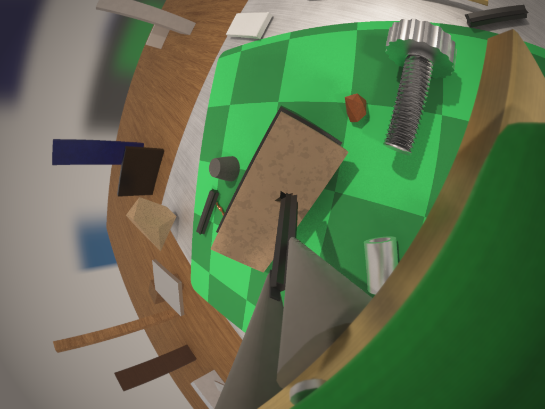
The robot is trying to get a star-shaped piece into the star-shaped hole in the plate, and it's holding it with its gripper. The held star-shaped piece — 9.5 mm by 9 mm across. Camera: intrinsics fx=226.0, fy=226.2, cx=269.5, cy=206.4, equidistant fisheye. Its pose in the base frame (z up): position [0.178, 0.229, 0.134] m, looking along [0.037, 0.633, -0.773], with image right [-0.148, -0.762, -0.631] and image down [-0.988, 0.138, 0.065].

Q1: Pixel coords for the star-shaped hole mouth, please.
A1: [285, 199]

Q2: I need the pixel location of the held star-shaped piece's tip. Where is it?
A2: [290, 198]

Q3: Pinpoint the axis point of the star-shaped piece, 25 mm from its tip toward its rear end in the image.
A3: [287, 235]

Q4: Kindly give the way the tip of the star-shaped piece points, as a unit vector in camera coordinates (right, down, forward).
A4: [0.12, -0.70, 0.71]

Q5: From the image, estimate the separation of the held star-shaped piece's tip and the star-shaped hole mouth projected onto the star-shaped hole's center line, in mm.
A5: 8.4

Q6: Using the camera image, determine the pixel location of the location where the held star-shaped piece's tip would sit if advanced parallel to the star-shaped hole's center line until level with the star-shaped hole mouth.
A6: [289, 192]

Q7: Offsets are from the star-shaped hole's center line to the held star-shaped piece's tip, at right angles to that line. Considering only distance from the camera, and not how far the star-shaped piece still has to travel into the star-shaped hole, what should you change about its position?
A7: Move it farther from the camera

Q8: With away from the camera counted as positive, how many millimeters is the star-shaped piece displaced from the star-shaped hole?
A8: -4.7 mm

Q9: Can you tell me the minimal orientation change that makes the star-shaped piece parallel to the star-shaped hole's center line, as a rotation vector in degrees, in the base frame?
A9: [6, 11, 11]

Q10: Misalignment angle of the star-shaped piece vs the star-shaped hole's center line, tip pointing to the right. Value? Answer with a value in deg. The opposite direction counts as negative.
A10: 4

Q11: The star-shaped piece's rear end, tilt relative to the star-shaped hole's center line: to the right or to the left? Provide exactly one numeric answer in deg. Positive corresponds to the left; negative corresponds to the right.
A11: 4

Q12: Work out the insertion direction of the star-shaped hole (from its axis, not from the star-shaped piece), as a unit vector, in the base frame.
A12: [0.49, 0.45, -0.75]

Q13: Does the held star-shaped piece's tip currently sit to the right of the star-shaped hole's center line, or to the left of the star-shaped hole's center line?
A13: right

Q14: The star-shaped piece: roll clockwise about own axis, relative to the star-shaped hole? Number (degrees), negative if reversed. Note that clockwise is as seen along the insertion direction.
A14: 0

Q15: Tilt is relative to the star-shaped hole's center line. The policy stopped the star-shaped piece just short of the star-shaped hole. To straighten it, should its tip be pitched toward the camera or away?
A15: Its tip should be pitched away from the camera.

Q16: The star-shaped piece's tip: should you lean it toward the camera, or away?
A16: away

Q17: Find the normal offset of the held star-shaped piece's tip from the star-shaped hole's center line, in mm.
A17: 5.5
